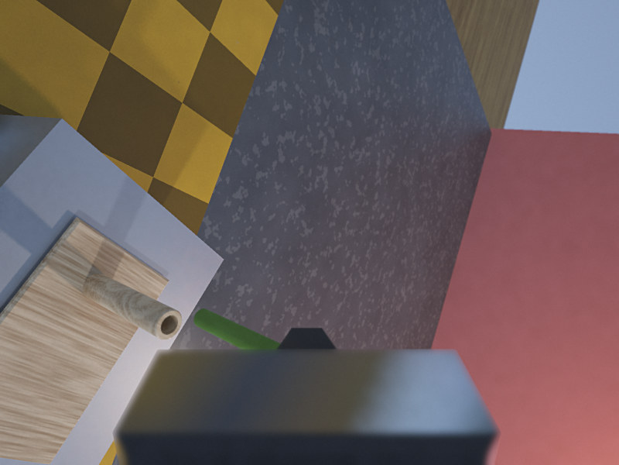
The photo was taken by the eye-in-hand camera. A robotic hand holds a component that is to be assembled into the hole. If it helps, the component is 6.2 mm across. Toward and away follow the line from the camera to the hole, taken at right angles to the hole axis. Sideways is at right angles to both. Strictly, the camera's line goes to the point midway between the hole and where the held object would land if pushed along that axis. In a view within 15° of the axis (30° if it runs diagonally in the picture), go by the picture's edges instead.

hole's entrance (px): (169, 324)
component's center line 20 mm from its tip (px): (242, 337)
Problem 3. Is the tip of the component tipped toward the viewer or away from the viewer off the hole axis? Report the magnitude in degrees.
away, 2.8 degrees
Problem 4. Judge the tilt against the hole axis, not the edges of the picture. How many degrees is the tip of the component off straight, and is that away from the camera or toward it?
2.8°, away from the camera
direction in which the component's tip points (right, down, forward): [-0.77, -0.17, 0.62]
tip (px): (201, 317)
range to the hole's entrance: 14.3 cm
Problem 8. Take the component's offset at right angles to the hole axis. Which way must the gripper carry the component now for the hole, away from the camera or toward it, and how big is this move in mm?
Toward the camera, 6.4 mm.
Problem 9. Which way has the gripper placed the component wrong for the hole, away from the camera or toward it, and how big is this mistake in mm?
Away from the camera, 6.4 mm.
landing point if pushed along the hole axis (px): (192, 313)
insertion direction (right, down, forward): [-0.79, -0.19, 0.58]
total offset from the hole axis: 9.1 mm
